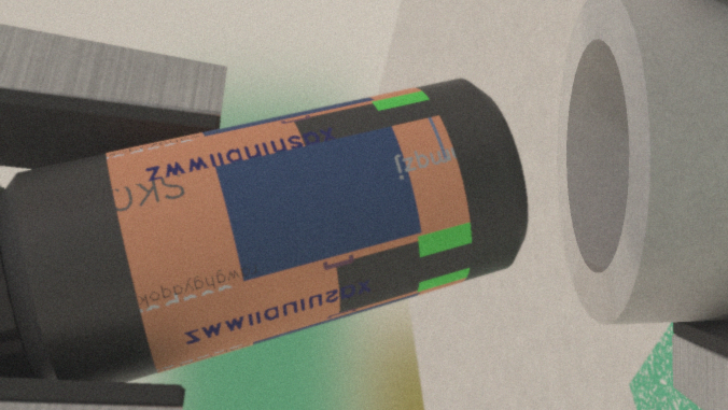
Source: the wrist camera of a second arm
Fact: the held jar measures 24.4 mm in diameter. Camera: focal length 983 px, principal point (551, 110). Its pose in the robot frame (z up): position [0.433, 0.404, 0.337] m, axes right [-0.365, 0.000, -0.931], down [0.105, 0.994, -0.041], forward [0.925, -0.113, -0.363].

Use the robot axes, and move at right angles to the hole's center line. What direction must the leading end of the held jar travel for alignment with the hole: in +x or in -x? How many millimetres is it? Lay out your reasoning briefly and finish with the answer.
Move down in the image ≈ -1.9 mm, along [0.06, 1.00, -0.02]
Move away from the camera ≈ 12.3 mm, along [0.99, -0.06, -0.15]
x: -1.9 × 0.06 + 12.3 × 0.99 = 12.1 mm
Final answer: +x, 12.1 mm
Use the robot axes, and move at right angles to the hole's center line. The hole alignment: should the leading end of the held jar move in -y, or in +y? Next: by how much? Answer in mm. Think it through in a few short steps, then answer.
Move down in the image ≈ -1.9 mm, along [0.06, 1.00, -0.02]
Move away from the camera ≈ 12.3 mm, along [0.99, -0.06, -0.15]
y: -1.9 × 1.0 + 12.3 × -0.06 = -2.6 mm
Final answer: -y, 2.6 mm
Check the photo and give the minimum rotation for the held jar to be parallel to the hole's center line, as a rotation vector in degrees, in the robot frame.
[14, 9, -2]
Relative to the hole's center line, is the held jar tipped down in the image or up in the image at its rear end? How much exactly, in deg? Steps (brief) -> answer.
Leading end at (494, 169)
50 mm back along its center line: (58, 281)
If it were straight, that would be at (60, 171)
The difference has a component of 105.8 px down in the image
At about 9.15 px/mm, that's 105.8 / 9.15 = 11.6 mm
Its rear end leans asin(11.6 / 50) = 13° that way, so its leading end points up in the image
Final answer: down, 13 deg
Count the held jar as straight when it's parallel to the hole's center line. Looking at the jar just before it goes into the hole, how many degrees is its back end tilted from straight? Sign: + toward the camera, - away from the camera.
+10°
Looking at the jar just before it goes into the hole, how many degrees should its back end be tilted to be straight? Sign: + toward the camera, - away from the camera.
-10°
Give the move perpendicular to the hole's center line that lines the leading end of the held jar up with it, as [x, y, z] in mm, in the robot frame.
[12.0, -2.6, -1.8]
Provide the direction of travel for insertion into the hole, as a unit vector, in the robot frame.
[-0.15, -0.01, -0.99]
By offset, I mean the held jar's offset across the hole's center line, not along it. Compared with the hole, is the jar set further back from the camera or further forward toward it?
Further forward
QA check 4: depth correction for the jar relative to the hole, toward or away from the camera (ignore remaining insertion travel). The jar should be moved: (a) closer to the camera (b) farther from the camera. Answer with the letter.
b
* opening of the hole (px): (594, 155)
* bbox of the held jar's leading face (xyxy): [464, 90, 528, 248]
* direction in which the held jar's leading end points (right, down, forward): [0.90, -0.21, 0.38]
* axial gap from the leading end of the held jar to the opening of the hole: 16.4 mm
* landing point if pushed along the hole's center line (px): (619, 169)
